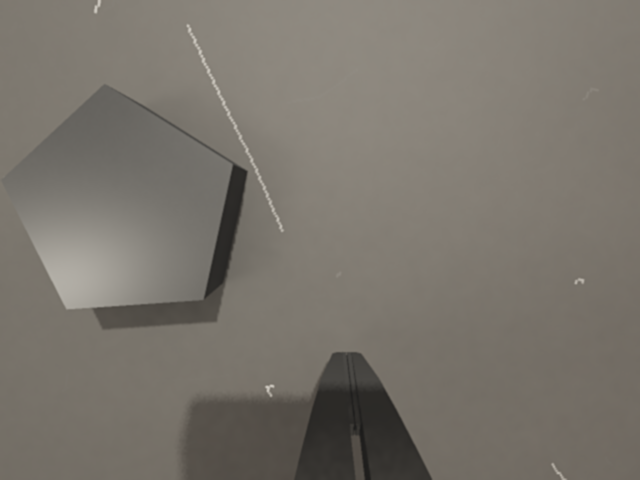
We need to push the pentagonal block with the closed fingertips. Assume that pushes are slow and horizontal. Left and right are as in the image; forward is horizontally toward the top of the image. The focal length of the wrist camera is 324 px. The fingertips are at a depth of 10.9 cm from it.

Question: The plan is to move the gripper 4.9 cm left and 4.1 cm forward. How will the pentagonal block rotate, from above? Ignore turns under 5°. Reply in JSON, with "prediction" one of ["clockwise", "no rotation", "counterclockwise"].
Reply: {"prediction": "no rotation"}

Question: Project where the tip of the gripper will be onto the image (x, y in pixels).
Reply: [194, 235]
